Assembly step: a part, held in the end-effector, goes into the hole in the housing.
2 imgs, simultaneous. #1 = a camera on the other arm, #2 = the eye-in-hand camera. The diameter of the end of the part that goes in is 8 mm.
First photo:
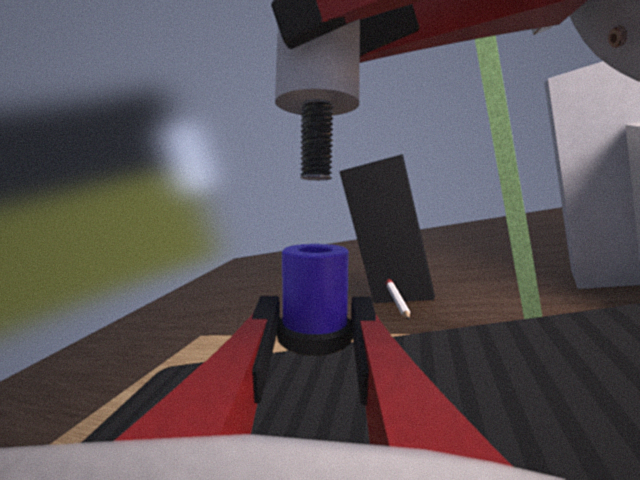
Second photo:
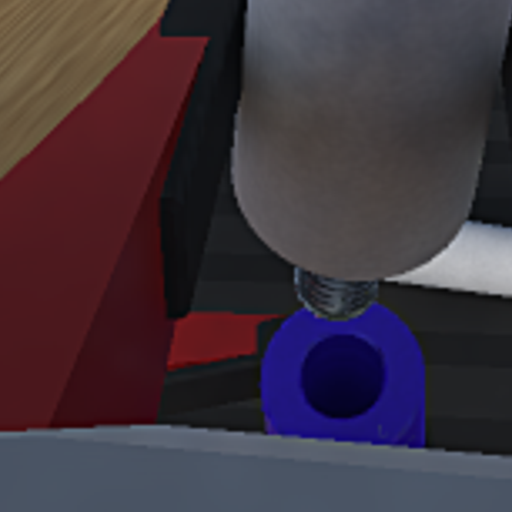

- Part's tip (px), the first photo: (316, 179)
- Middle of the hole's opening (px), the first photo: (315, 249)
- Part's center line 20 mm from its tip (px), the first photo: (317, 94)
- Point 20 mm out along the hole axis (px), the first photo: (315, 167)
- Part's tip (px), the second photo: (336, 282)
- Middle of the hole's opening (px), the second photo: (342, 373)
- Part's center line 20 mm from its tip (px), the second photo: (356, 149)
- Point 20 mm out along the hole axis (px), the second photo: (335, 264)
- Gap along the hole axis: 17.3 mm
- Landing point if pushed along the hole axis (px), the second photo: (342, 375)
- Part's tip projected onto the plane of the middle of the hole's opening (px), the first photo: (315, 249)

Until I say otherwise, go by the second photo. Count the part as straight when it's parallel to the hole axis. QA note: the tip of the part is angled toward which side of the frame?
Left

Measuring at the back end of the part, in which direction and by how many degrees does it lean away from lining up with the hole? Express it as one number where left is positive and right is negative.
-6.8°

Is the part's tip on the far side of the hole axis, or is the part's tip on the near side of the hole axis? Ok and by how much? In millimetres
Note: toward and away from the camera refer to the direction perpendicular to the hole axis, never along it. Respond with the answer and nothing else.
0.1 mm to the near side

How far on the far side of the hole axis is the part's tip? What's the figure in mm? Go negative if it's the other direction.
-0.1
